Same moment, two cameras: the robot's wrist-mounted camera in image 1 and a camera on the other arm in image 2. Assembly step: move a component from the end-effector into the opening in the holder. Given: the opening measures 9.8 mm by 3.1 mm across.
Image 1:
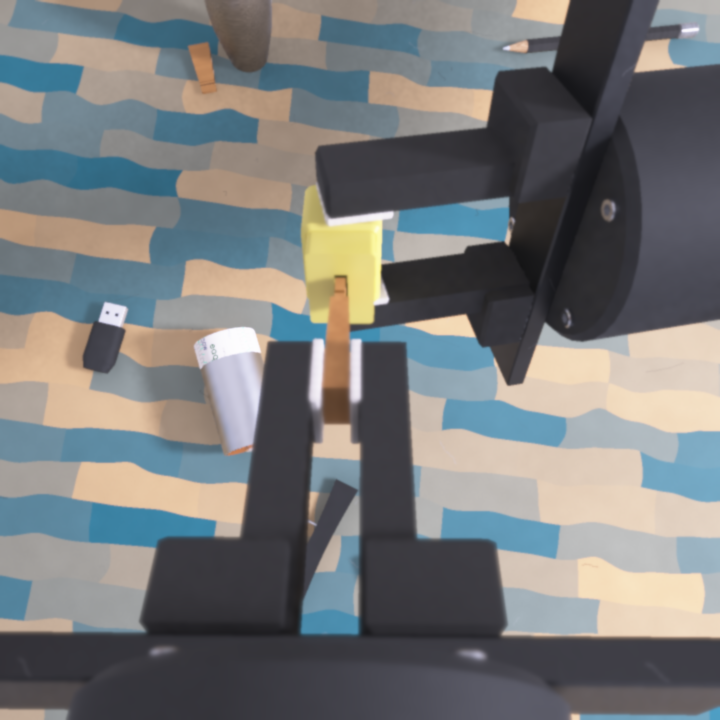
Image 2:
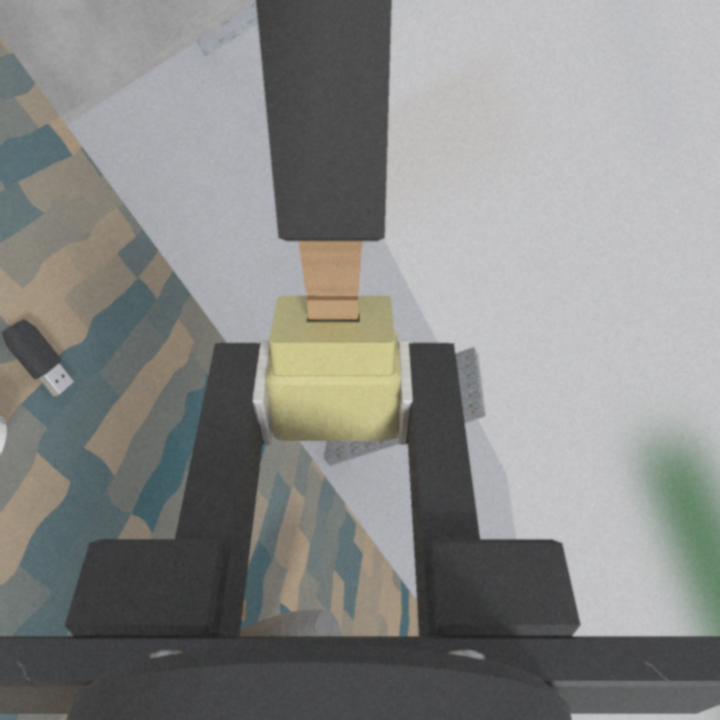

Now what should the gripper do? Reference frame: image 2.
It's lined up and straight, so guide it straight in.
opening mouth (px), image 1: [341, 290]
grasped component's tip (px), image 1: [340, 291]
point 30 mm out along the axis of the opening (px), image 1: [337, 396]
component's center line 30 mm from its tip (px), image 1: [336, 398]
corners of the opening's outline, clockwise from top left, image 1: [333, 274], [347, 274], [348, 305], [335, 305]
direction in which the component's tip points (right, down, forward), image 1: [0.01, -0.77, 0.63]
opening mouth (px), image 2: [333, 317]
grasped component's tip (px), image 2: [333, 315]
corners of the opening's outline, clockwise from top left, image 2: [306, 313], [359, 313], [359, 322], [305, 322]
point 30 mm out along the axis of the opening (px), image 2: [327, 155]
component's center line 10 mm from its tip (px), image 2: [331, 267]
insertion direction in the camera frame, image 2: [0.00, 0.78, 0.62]
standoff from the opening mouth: 0.4 mm
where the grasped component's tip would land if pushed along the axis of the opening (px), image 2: [333, 317]
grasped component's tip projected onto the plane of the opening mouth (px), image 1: [340, 290]
